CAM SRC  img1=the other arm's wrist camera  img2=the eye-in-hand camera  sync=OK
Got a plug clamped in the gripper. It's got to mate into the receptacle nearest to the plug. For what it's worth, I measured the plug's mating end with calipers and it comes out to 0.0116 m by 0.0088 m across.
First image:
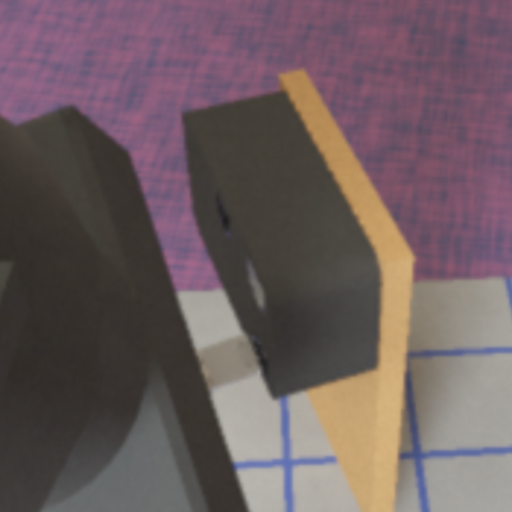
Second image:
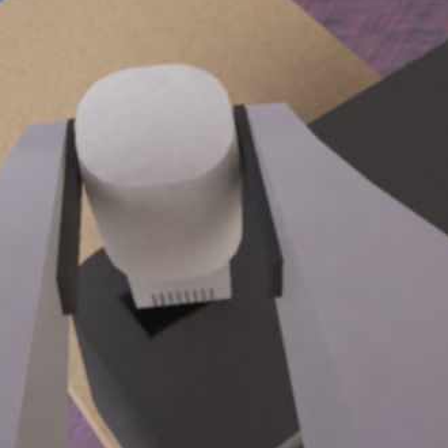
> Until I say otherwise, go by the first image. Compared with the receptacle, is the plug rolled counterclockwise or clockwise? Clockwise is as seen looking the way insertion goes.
clockwise

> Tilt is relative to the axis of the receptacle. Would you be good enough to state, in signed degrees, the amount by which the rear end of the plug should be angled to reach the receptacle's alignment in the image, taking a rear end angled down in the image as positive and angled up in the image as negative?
-4°

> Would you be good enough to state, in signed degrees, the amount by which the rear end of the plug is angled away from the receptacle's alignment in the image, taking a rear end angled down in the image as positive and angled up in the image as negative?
+4°

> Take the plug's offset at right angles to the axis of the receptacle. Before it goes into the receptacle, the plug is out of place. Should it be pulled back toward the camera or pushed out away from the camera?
Pulled back

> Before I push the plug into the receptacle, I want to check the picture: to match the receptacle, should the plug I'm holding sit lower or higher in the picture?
lower

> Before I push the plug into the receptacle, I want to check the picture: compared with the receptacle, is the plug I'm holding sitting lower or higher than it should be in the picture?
higher

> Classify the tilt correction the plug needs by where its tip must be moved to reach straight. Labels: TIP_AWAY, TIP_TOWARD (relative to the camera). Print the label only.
TIP_TOWARD

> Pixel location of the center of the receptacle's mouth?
x=260, y=354

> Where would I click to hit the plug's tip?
x=251, y=353

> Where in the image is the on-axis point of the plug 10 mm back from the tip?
x=219, y=365

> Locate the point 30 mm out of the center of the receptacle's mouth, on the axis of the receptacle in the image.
x=158, y=384

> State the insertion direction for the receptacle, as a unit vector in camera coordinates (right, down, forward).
[0.92, -0.27, 0.28]

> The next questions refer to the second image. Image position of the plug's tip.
x=182, y=278

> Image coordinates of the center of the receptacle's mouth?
x=173, y=293

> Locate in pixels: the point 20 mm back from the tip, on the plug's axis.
x=167, y=202

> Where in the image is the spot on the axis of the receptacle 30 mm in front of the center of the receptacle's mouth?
x=171, y=149

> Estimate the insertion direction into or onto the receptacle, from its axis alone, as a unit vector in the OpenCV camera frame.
[0.02, 0.57, 0.82]

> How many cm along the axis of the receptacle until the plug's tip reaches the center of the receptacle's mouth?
0.2 cm

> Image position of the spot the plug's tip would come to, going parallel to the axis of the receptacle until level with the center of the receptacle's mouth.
x=182, y=287

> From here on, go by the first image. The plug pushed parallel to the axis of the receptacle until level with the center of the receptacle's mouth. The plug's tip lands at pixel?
x=259, y=351
